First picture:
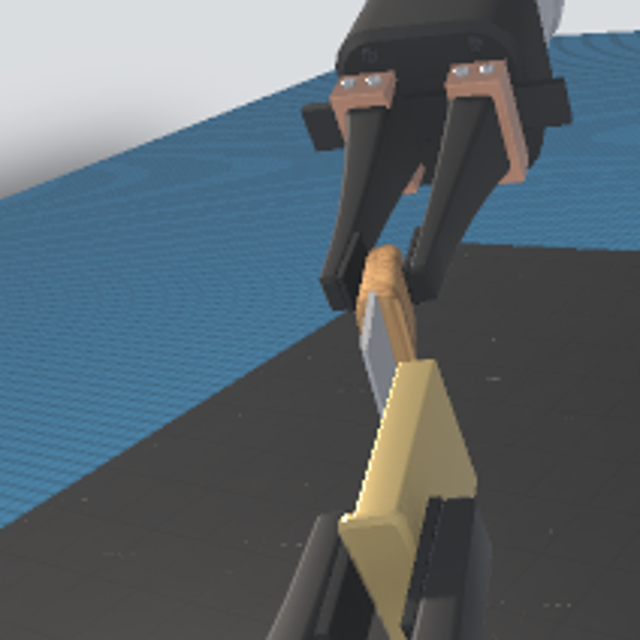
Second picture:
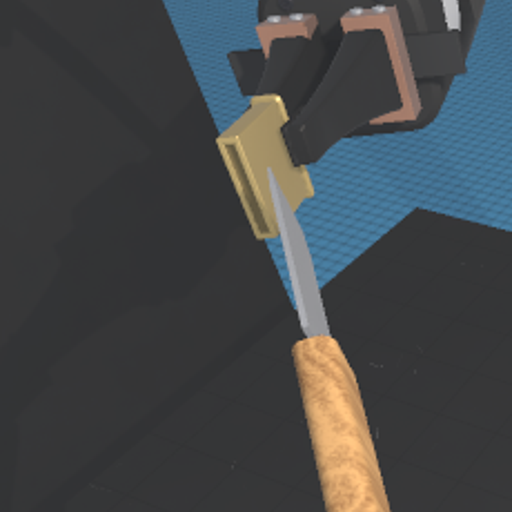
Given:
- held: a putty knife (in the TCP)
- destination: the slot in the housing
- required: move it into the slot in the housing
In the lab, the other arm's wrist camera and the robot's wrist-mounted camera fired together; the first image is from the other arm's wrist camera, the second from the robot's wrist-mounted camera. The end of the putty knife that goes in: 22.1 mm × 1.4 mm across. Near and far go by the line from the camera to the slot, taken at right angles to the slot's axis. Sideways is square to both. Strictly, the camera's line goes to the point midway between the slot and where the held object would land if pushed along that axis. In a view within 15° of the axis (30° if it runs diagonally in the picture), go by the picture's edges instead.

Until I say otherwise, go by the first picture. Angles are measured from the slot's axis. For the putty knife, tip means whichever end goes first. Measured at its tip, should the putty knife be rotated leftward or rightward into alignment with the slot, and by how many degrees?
Leftward, 4°
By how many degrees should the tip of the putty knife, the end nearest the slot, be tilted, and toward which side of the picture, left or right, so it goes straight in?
4° to the left
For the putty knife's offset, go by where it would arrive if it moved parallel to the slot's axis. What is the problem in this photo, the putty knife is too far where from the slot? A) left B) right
A
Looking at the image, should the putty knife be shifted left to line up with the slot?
No
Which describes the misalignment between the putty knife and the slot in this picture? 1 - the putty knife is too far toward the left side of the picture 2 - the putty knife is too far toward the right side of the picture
1
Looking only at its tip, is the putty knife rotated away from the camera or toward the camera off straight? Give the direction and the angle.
Toward the camera, 26°
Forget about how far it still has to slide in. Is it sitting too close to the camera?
No
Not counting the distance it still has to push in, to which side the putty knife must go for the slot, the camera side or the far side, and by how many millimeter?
To the camera side, 6.5 mm.
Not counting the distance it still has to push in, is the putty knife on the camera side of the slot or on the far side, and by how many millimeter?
On the far side, 6.5 mm.
